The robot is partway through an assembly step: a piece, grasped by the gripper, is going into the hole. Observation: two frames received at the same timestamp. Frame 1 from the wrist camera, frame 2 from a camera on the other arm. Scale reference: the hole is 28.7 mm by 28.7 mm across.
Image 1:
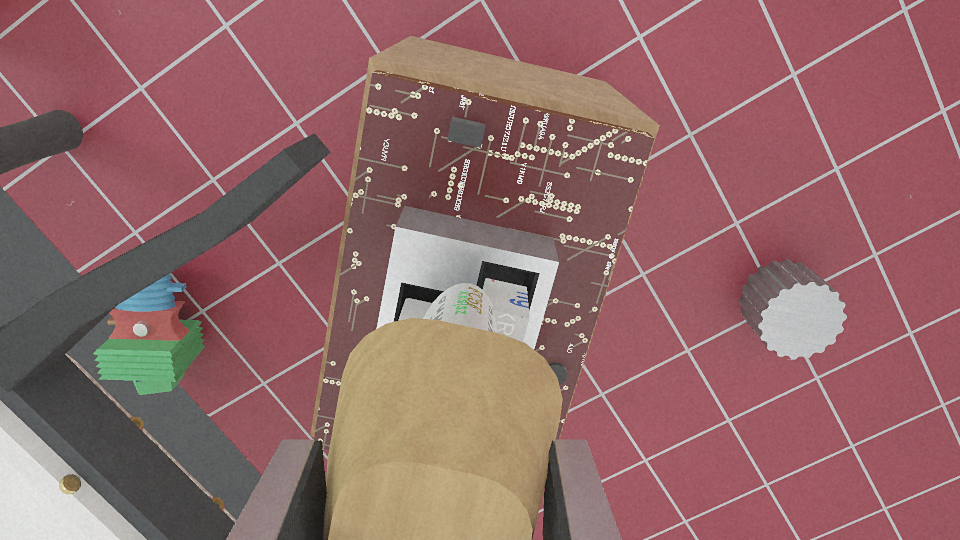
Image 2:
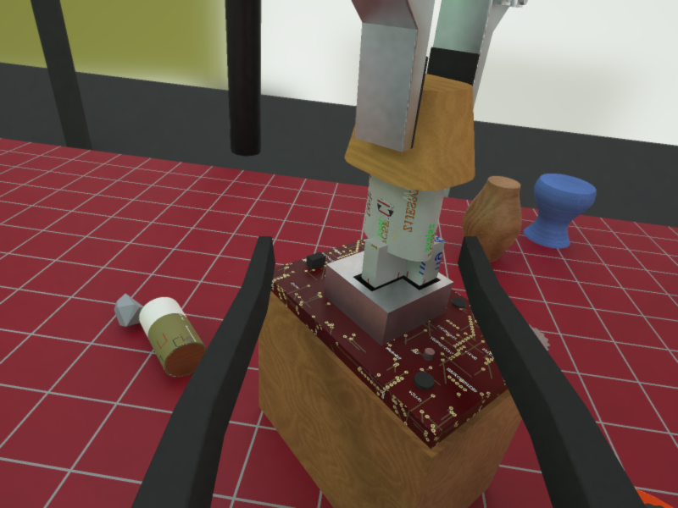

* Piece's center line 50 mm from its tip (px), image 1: (439,451)
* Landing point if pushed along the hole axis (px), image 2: (391,274)
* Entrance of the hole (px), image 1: (460,318)
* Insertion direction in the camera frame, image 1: [0.02, -0.37, 0.93]
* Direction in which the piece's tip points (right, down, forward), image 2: [-0.07, 0.85, 0.53]
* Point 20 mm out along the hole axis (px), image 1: (456,360)
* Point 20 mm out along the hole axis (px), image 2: (397,230)
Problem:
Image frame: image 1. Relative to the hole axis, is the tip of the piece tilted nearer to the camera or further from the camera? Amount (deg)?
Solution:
Further, 1°
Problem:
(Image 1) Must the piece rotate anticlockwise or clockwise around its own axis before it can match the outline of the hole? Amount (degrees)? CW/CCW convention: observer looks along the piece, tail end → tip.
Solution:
0°
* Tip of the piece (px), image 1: (458,323)
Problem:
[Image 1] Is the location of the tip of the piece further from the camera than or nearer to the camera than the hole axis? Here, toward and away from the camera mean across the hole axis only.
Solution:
Further
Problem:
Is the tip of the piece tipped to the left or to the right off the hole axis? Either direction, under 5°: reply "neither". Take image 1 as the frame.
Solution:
neither
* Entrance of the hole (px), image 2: (389,272)
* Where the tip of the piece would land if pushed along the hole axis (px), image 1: (458,322)
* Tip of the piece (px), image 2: (391,273)
